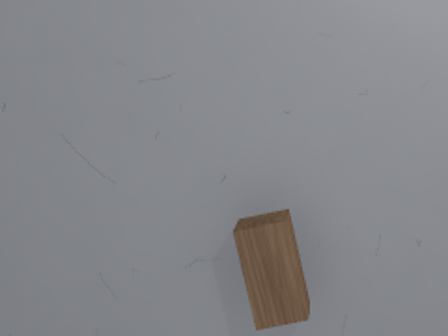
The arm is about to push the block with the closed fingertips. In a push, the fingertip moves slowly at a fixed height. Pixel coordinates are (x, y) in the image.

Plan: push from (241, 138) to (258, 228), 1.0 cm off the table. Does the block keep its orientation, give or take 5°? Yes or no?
Yes
